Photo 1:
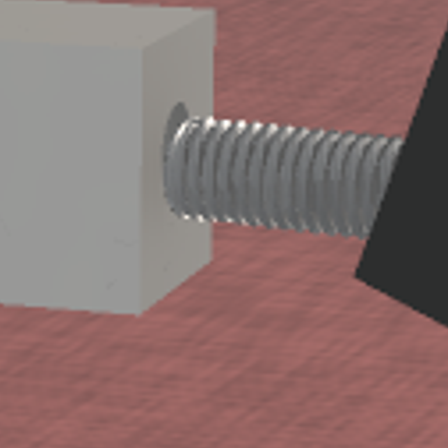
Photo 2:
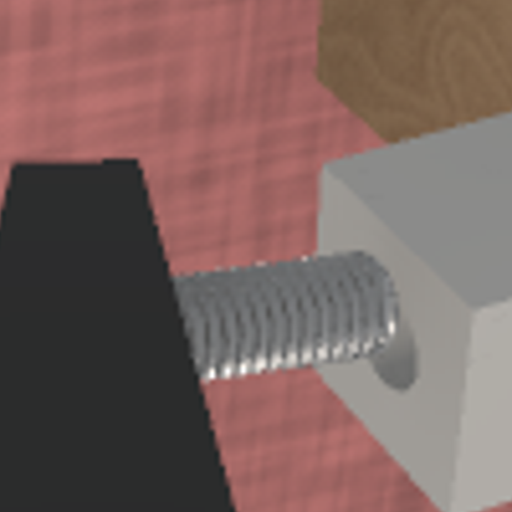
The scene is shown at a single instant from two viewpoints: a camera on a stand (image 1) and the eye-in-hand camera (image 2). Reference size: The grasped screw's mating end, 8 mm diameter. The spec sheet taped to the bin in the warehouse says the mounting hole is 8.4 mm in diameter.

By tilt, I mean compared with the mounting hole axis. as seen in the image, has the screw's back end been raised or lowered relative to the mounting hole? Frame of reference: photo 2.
it's been raised.

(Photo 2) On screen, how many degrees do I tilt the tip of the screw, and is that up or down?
7.3°, up

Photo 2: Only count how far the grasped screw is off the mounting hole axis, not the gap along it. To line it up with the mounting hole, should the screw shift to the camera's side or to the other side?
the other side

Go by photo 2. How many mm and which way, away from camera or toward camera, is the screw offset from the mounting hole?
2.6 mm toward the camera.

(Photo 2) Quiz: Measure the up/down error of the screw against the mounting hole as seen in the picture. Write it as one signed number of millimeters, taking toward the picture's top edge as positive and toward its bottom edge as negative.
+2.7 mm

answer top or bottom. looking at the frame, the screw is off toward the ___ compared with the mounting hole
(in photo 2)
top

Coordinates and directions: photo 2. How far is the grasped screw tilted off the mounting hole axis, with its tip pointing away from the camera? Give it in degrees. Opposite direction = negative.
+7.1

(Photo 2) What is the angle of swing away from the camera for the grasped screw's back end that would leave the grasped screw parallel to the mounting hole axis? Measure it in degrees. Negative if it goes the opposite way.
+7.1
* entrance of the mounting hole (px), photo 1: [176, 157]
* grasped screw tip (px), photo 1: [185, 167]
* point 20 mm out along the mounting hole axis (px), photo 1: [432, 174]
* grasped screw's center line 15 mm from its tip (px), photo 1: [367, 186]
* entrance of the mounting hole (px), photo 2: [386, 337]
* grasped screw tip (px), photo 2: [369, 303]
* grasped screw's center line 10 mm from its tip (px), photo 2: [251, 319]
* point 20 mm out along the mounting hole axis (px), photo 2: [144, 409]
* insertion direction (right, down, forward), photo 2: [0.93, -0.24, 0.26]
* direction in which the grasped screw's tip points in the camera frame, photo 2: [0.93, -0.09, 0.36]
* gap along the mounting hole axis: 1.8 mm
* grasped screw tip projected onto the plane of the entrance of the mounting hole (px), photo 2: [390, 297]
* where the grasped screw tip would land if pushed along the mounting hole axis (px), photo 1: [162, 165]

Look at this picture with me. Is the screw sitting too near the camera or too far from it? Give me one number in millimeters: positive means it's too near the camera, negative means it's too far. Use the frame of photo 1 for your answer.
+3.7 mm

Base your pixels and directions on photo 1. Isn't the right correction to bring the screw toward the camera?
No
